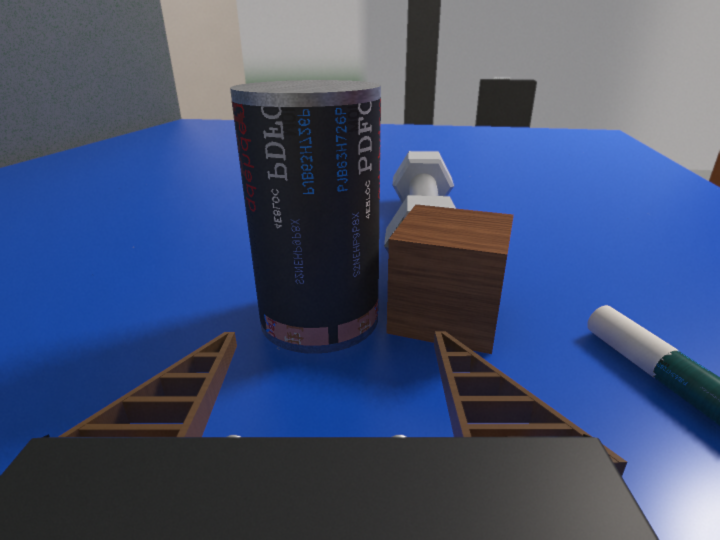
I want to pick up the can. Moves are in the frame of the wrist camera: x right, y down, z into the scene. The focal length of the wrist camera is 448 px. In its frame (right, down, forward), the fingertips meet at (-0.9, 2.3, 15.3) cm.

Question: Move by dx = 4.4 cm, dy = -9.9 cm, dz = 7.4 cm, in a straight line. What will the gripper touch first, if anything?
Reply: The can

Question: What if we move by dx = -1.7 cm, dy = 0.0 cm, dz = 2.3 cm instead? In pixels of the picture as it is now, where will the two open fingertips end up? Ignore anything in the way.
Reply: (208, 329) and (380, 329)

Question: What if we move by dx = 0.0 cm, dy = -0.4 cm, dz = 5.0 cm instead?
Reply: (266, 313) and (416, 313)

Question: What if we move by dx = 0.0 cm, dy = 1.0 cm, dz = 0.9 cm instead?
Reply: (242, 363) and (430, 362)

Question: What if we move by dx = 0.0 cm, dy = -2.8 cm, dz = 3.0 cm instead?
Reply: (256, 260) and (421, 259)
